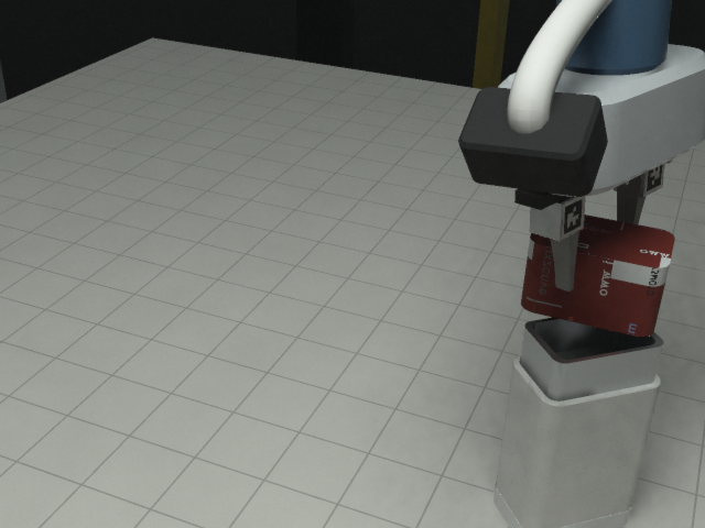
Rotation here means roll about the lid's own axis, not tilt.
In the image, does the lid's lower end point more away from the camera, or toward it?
Away
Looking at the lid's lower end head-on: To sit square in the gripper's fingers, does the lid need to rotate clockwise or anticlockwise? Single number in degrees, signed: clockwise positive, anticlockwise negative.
-24.5
